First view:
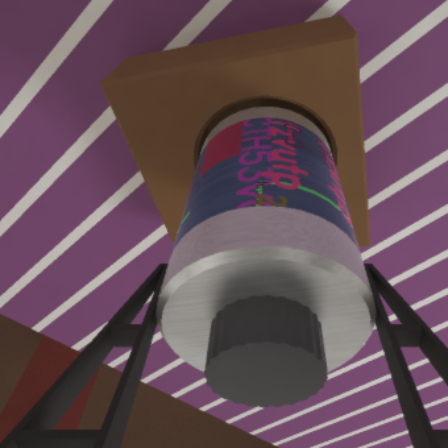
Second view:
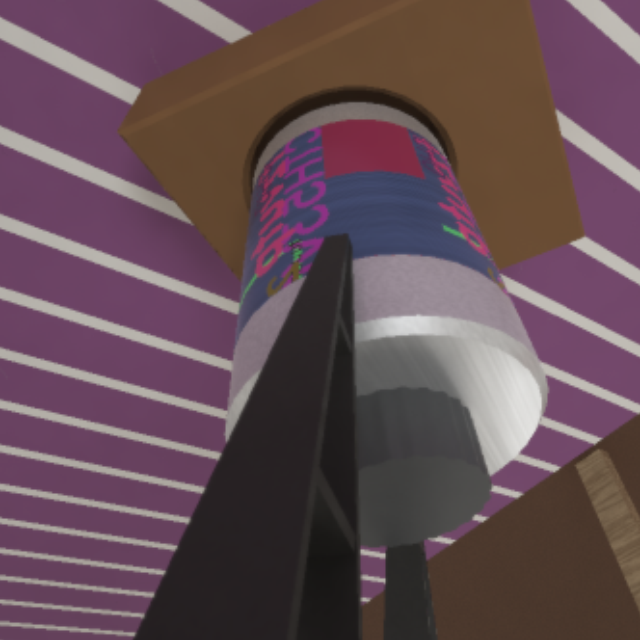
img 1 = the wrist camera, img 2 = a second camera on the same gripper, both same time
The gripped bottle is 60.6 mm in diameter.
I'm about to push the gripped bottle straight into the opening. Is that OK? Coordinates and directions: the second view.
Yes. It's lined up and straight, so push it straight in.
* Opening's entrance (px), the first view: (265, 162)
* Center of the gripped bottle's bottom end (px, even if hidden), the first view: (266, 163)
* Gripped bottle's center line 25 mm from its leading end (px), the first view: (266, 198)
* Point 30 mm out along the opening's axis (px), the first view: (265, 203)
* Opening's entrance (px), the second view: (352, 186)
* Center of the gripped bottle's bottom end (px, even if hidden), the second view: (352, 188)
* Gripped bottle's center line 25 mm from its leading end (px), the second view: (360, 239)
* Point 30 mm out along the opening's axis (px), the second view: (362, 248)
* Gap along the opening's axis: 1 mm
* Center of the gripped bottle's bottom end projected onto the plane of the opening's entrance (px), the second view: (352, 185)
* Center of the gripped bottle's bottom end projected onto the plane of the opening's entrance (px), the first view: (266, 162)
